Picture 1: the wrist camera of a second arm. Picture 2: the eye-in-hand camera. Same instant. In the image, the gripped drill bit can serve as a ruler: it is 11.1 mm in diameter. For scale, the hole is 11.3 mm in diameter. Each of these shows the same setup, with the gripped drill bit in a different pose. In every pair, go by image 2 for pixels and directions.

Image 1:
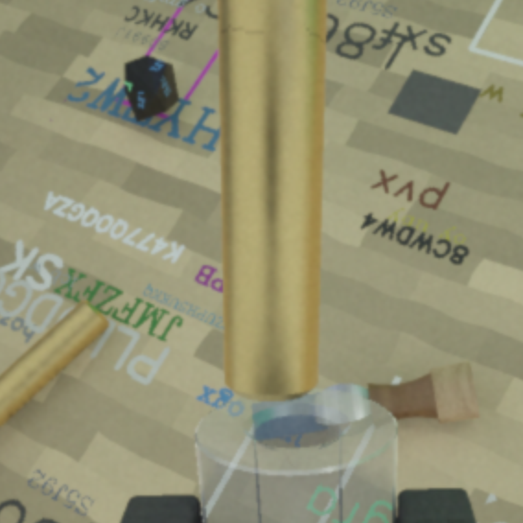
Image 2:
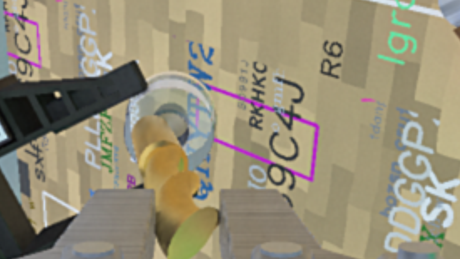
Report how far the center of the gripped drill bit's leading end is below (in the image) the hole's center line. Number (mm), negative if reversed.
-0.6
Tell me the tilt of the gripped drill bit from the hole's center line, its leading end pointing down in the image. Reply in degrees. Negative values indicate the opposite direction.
0
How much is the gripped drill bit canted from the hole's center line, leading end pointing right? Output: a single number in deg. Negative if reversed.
-6
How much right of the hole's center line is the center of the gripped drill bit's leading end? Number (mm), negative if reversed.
-4.8

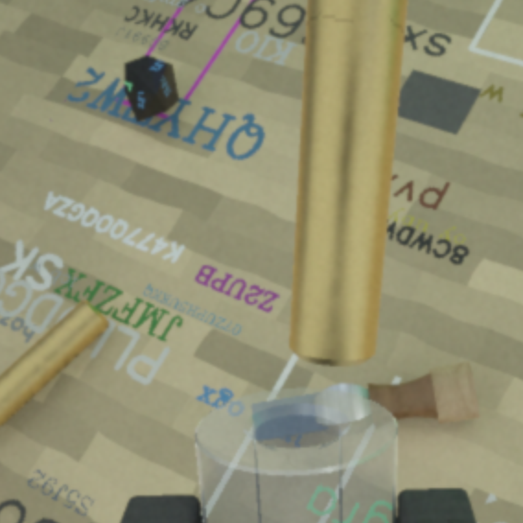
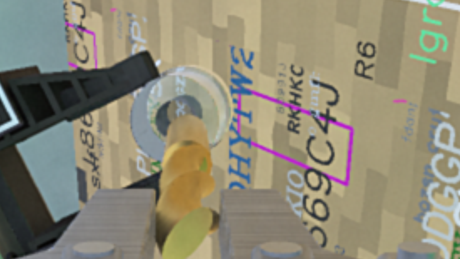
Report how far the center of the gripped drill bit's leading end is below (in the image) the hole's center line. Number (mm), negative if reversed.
2.8
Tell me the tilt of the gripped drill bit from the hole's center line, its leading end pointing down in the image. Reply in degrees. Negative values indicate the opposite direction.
-2
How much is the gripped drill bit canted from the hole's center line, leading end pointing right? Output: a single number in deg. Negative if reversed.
-7
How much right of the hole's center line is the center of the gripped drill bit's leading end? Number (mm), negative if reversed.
4.8

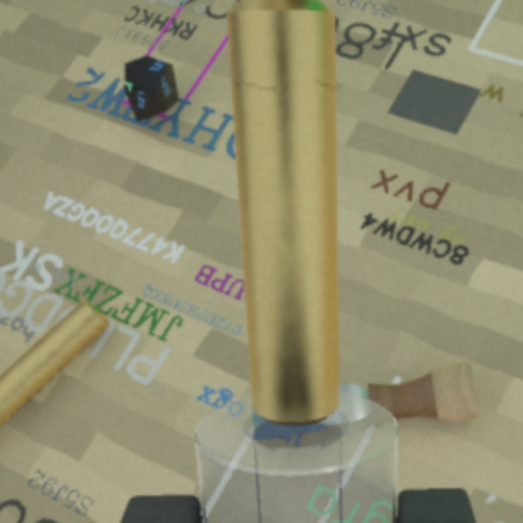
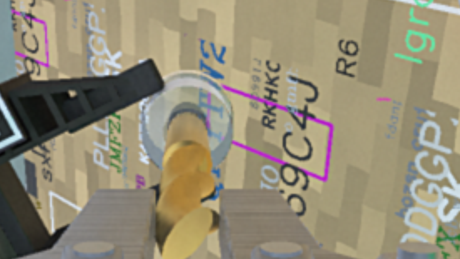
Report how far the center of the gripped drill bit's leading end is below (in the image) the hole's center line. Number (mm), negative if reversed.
0.0
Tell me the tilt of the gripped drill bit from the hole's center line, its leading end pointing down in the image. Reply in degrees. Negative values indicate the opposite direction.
0
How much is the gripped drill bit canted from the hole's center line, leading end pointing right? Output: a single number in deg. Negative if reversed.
0
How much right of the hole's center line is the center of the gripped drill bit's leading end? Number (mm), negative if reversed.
0.0

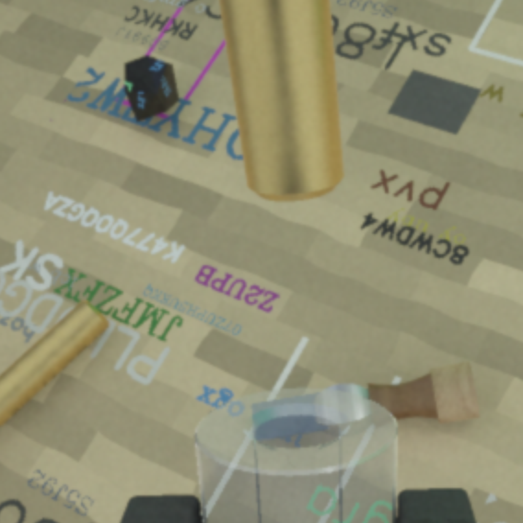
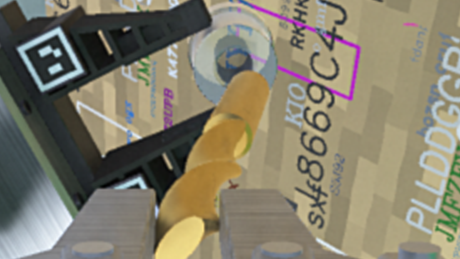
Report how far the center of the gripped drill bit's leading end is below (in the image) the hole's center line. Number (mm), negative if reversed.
0.0
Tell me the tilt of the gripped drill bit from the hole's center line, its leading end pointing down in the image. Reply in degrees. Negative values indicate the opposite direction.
0
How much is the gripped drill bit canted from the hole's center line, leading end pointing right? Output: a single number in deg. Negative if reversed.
10
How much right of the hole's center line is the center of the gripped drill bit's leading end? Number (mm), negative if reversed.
2.1

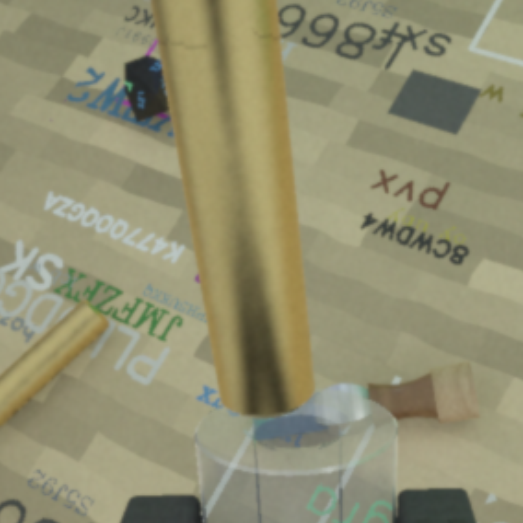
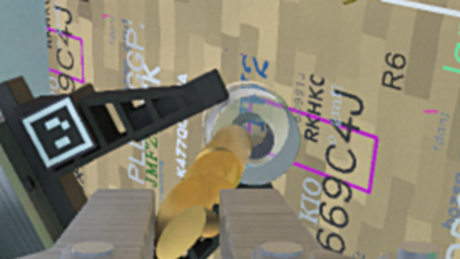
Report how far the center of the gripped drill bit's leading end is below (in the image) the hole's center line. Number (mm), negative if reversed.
0.1
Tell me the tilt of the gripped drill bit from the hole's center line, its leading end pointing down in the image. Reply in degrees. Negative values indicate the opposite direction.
0
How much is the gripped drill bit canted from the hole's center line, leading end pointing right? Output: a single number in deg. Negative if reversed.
8
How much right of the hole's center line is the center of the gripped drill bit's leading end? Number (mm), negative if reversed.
-6.7

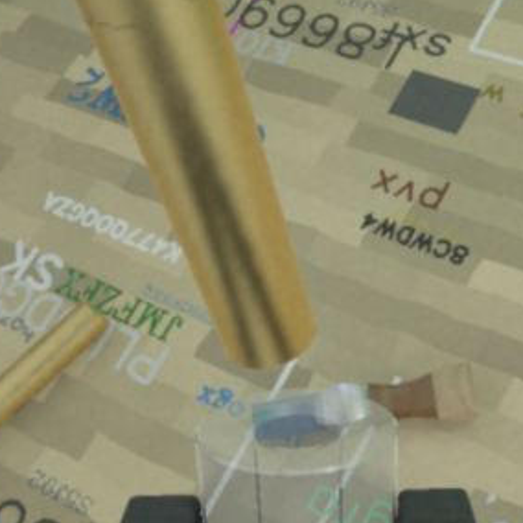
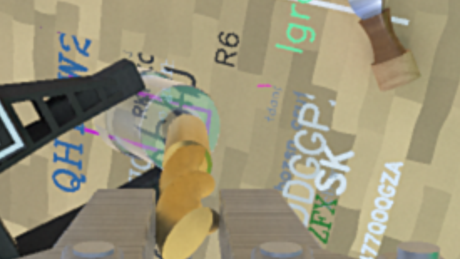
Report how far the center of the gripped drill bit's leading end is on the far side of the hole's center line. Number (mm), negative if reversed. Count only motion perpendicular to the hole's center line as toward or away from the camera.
-3.5
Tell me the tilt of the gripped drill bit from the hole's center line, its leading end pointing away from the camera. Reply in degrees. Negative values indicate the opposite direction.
23
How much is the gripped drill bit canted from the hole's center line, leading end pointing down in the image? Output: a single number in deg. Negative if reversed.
-8
